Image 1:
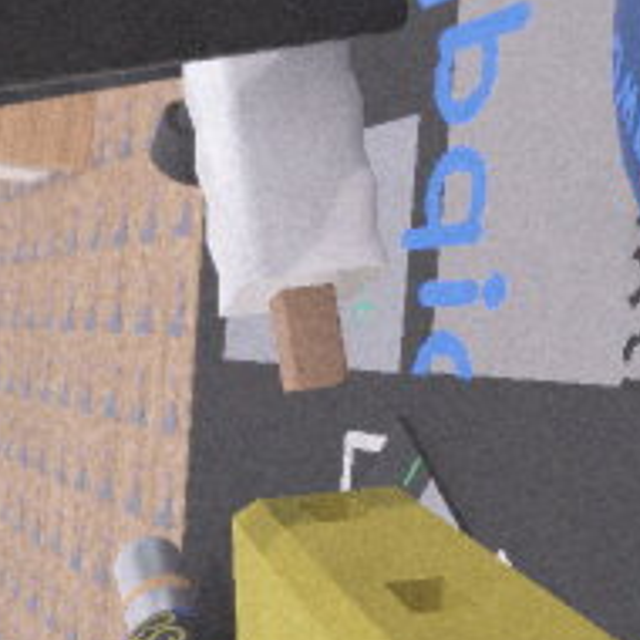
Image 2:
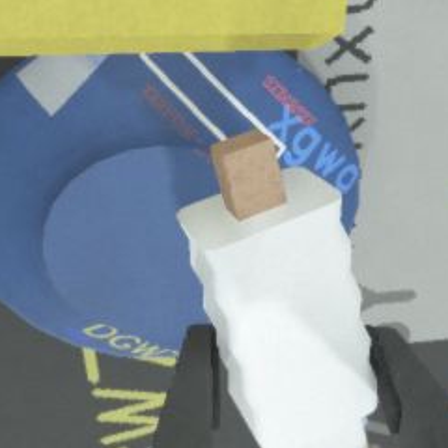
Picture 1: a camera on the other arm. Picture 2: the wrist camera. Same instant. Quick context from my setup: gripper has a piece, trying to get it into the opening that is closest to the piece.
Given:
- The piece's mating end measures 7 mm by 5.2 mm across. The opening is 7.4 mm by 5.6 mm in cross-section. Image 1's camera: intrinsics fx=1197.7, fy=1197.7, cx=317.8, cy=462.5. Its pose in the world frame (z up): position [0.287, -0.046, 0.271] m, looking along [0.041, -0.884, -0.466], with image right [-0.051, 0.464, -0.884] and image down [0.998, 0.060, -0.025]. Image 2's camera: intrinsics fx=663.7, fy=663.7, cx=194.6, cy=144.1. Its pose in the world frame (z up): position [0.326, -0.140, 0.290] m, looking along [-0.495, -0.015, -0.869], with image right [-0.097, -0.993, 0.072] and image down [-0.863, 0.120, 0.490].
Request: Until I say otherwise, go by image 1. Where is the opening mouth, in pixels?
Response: (336, 509)

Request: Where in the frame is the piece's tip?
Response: (315, 385)

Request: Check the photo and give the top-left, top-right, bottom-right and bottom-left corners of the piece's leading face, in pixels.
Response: (283, 392), (296, 385), (350, 377), (333, 385)

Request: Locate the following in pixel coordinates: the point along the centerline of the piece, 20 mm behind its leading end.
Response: (282, 179)

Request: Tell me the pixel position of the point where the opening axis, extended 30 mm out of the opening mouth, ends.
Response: (328, 198)

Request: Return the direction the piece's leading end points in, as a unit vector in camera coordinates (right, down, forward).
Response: [0.16, 0.99, -0.01]

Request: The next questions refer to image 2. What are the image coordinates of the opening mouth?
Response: (242, 39)

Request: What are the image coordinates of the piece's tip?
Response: (240, 142)

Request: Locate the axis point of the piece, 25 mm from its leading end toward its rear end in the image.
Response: (281, 306)

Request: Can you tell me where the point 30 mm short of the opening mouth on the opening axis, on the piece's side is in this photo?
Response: (229, 257)

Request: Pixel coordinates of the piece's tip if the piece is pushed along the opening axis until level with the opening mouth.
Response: (246, 42)

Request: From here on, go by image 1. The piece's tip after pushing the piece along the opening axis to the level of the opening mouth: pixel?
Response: (319, 512)

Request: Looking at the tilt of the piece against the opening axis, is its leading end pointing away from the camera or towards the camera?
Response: Towards

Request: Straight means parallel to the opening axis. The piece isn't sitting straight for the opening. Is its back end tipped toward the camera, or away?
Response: Away

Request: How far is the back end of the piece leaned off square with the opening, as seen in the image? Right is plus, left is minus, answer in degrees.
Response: -8°

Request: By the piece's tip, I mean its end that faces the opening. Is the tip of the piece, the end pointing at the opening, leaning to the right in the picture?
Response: Yes

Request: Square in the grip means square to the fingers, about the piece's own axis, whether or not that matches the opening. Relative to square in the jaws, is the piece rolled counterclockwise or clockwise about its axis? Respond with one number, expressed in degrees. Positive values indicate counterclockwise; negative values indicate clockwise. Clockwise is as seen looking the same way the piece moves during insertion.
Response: -19

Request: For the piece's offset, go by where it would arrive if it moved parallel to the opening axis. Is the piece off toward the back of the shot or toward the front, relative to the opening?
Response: Toward the front

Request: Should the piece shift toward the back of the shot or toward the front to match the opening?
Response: Toward the back

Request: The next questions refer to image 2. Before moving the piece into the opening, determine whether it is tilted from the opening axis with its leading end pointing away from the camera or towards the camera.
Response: Towards

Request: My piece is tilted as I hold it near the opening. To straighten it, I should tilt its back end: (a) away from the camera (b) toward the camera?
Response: b
